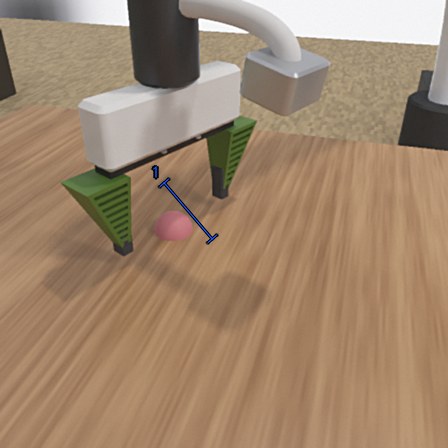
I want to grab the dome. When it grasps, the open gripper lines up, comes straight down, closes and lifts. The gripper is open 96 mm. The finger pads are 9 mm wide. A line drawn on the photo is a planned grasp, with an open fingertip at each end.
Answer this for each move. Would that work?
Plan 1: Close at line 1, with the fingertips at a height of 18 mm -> No.
